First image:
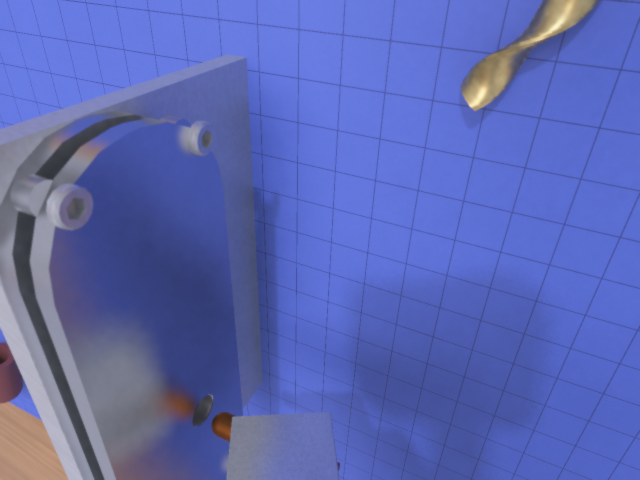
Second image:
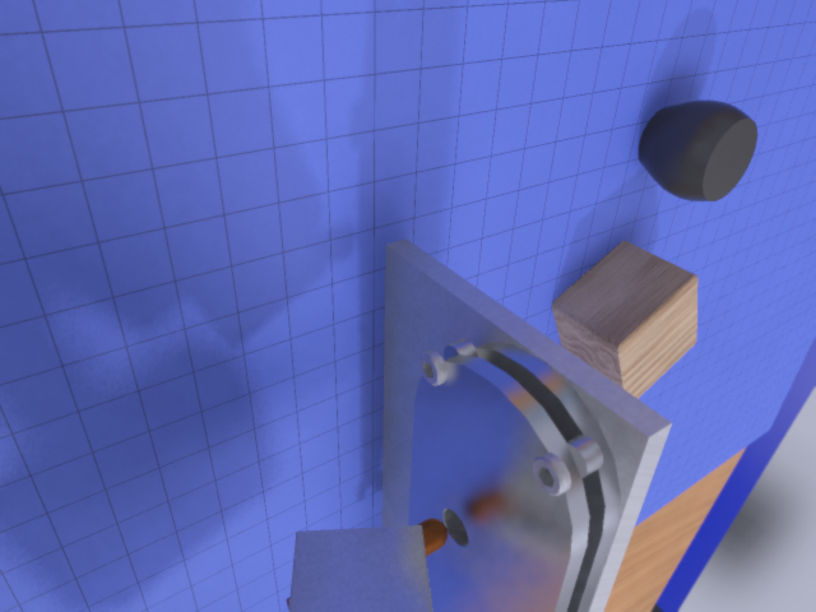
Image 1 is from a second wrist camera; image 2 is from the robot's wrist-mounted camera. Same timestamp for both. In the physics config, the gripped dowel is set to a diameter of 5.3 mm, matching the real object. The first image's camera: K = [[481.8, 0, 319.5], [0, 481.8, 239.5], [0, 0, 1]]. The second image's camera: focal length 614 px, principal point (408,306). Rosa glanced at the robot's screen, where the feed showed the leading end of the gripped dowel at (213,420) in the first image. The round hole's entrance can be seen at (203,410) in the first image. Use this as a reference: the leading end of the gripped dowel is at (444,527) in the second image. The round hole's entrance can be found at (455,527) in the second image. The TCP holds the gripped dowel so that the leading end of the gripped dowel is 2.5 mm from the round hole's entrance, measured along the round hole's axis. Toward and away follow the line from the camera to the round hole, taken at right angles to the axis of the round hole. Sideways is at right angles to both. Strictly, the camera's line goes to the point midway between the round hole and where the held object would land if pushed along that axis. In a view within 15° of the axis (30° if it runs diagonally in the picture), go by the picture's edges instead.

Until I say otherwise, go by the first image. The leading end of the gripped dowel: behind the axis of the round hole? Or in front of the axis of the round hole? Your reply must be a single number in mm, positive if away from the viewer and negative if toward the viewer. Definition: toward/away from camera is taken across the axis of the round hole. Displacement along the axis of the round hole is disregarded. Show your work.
The first image: leading end at (213,420), round hole at (203,410)
The second image: leading end at (444,527), round hole at (455,527)
Let g be the gap along the axis, d the offset away from the first image's camera, and s the offset downward in the first image
s ≈ 0.8 mm
In the first image it looks 3.0 mm out along the axis: 0.9 g + 0.43 d = 3.0
In the second image it looks -1.0 mm across the axis (down is positive): -0.85 d + 0.52 s = -1.0
Solving: g = 2.5 mm, d = 1.7 mm
Answer: 1.7
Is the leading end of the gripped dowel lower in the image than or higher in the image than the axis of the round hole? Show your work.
Leading end at (213,420), round hole at (203,410)
Gap along the axis ≈ 2.5 mm
Pushed straight in, it lands at (204,415)
Its miss has a component of 3.9 px toward the bottom of the picture
Scale that way ≈ 4.96 px/mm
Offset = 3.9 / 4.96 = 0.8 mm
Answer: Lower
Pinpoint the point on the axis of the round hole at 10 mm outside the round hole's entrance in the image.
(242,428)
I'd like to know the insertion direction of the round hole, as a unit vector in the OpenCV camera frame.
[-0.90, -0.26, 0.34]
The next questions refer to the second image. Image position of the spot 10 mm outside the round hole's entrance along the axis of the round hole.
(409,555)
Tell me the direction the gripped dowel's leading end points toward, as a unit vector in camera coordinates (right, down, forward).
[0.82, -0.29, 0.49]
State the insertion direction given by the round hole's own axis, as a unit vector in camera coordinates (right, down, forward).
[0.82, -0.29, 0.49]
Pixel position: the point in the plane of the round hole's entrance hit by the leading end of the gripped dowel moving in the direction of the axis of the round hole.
(455,520)
